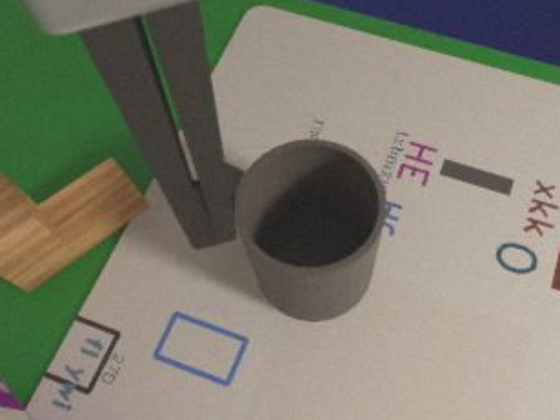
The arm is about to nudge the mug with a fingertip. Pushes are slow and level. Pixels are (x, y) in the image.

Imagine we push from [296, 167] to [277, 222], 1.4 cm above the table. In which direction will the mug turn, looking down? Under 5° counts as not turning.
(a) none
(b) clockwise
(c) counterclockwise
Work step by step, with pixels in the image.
In the image, it goes mostly down.
The center of mass is at [303, 237]. Projected to the push's height, it's at [304, 251].
The push's line passes left of the center of mass.
Pushing down, left of the center of mass, turns it counterclockwise.
Answer: c
